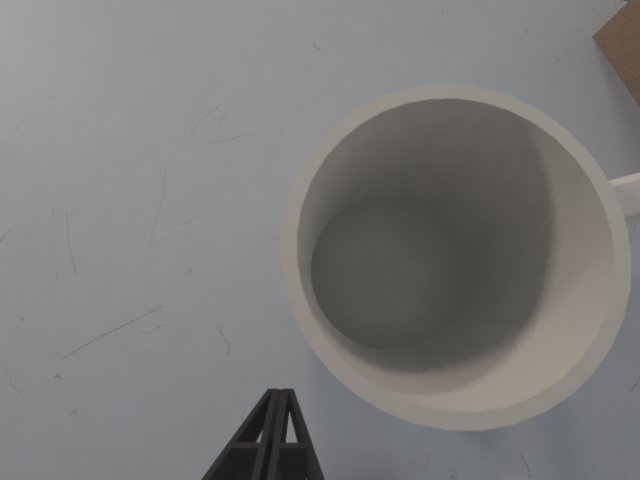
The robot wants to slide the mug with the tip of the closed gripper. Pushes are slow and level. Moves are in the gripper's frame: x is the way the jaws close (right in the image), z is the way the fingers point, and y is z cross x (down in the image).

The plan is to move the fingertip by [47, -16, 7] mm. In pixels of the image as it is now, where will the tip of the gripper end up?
[416, 343]

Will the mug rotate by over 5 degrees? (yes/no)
yes
